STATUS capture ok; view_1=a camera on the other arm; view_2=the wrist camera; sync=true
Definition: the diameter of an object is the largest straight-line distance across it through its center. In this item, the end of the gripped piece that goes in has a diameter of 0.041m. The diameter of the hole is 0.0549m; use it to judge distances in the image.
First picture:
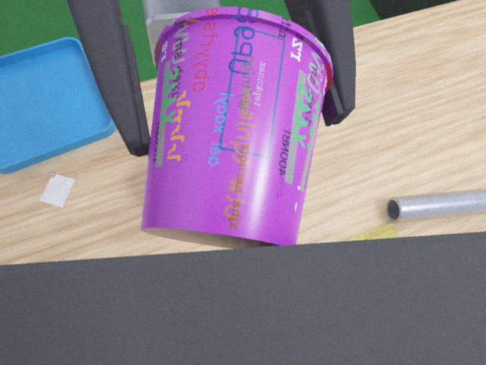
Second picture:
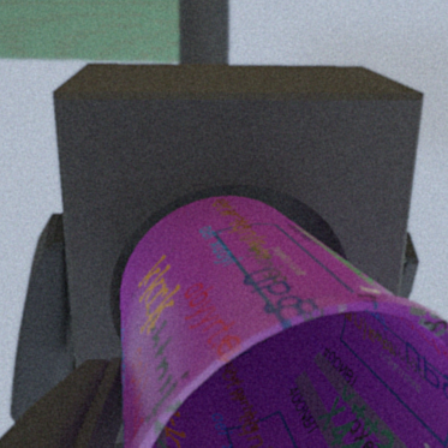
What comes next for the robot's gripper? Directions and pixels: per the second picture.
Swing the gripped piece's rear end 11.7 deg to the left, pivoting on its leading end. Move the gripped piece 0.64 cm further from the camera. Then push it straight in.
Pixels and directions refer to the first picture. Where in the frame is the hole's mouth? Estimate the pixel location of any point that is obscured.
(235, 256)
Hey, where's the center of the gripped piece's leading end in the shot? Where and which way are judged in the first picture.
(218, 241)
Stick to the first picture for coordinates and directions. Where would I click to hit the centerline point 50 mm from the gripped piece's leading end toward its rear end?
(242, 77)
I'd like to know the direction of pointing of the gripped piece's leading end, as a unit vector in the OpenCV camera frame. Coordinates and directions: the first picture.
[-0.13, 0.96, -0.26]
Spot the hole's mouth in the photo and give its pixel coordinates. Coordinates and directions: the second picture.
(233, 297)
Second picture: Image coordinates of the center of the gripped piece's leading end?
(218, 285)
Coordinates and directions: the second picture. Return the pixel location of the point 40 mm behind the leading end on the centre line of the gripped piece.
(289, 418)
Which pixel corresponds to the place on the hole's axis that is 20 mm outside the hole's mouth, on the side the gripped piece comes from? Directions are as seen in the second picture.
(242, 354)
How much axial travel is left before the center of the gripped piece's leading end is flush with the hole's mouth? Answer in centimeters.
0.43 cm
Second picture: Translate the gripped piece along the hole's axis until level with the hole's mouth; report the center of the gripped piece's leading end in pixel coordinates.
(216, 275)
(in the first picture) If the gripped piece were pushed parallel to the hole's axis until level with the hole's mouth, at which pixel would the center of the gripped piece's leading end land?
(219, 258)
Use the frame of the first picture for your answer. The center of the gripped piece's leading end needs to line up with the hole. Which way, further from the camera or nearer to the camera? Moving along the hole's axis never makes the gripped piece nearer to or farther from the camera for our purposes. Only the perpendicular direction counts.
Nearer
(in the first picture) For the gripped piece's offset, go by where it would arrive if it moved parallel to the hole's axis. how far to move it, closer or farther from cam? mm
closer, 5.7 mm
